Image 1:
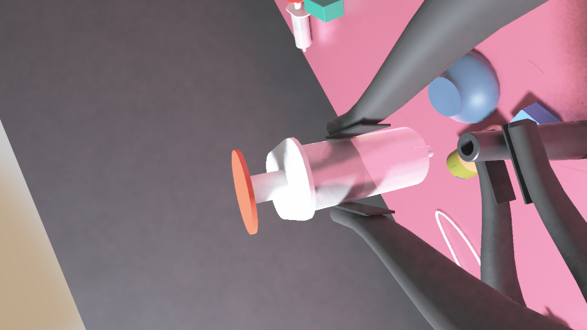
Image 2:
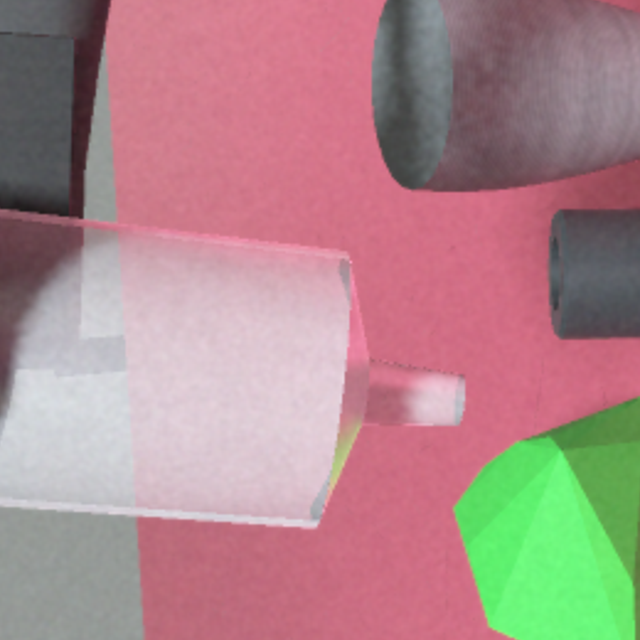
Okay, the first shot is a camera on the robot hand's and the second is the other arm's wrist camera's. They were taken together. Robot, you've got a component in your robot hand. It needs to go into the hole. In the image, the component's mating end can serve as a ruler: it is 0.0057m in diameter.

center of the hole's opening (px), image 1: (467, 147)
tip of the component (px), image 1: (429, 151)
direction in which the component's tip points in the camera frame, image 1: [0.93, -0.19, 0.32]
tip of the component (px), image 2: (459, 400)
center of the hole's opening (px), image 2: (555, 274)
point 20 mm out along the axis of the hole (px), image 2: (324, 276)
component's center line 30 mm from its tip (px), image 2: (101, 365)
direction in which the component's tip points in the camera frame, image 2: [0.97, 0.12, 0.23]
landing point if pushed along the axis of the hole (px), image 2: (555, 398)
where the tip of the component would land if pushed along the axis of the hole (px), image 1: (447, 150)
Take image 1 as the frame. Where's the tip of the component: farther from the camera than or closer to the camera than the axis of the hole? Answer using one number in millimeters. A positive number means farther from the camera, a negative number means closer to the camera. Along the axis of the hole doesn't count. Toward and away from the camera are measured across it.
11.0
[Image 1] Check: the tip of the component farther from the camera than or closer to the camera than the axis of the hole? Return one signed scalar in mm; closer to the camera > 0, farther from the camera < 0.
-11.0
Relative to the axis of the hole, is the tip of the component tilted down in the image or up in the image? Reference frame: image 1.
up
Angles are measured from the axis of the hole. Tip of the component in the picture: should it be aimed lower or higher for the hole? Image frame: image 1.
lower
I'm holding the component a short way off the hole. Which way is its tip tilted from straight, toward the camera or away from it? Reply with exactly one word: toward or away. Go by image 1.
away
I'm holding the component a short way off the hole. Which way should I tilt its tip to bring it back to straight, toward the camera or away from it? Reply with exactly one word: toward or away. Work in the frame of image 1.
toward
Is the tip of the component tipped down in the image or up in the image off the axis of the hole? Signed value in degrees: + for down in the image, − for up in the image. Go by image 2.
7
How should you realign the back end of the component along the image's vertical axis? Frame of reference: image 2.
Tilt it down
